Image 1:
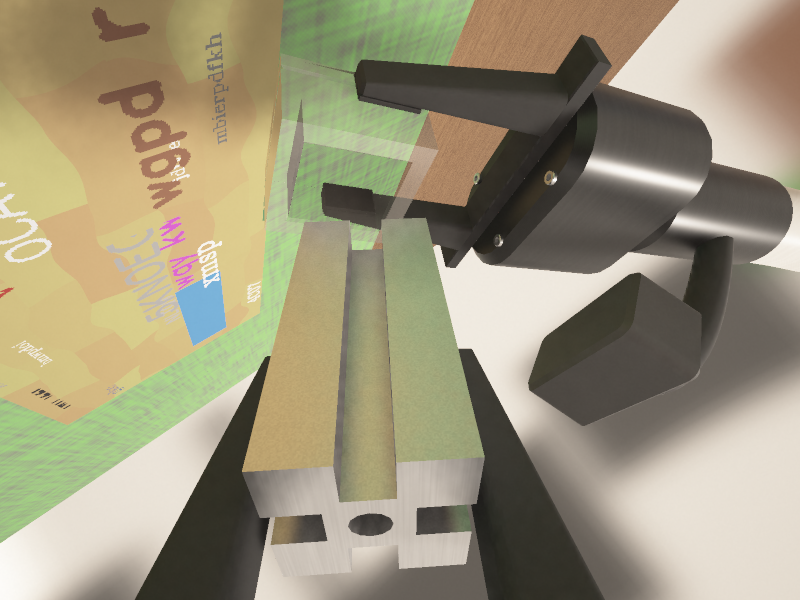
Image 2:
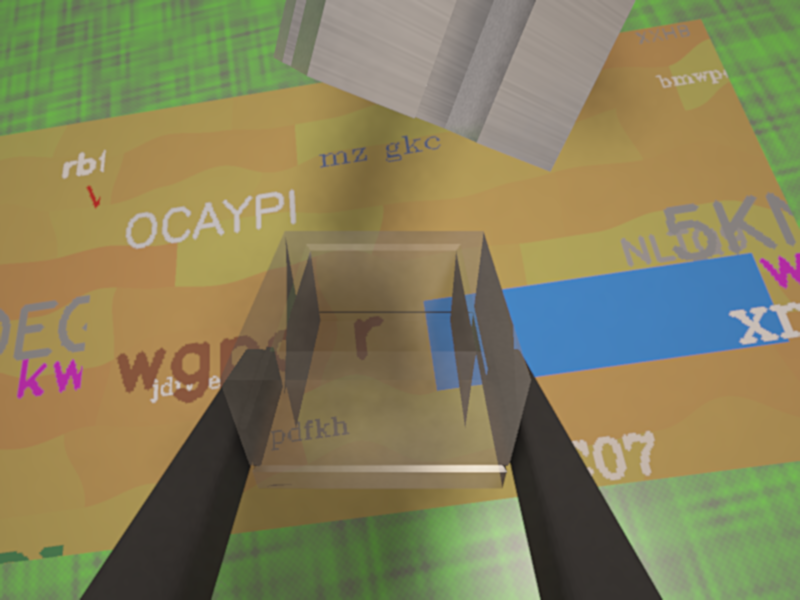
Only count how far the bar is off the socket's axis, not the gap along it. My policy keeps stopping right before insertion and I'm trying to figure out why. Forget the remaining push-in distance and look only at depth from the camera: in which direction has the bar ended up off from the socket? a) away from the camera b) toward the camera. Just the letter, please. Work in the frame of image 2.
b

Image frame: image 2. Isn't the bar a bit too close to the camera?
Yes

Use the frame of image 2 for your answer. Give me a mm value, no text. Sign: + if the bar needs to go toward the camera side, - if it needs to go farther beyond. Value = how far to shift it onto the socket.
-2.9

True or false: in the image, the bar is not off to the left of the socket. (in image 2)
True

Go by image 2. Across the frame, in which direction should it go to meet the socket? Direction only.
left

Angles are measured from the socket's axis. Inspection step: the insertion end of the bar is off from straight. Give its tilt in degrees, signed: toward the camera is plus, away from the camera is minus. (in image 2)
12.1°

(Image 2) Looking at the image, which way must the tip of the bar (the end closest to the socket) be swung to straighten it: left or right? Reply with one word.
right

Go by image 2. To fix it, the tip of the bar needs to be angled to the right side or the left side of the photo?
It needs to be angled to the right side.
